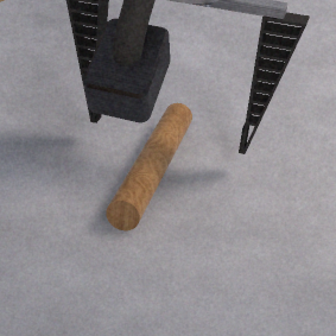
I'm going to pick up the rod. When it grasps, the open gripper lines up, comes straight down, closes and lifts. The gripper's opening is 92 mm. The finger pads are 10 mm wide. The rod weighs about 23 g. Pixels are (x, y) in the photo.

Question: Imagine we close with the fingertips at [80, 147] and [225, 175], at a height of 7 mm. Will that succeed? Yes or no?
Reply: Yes
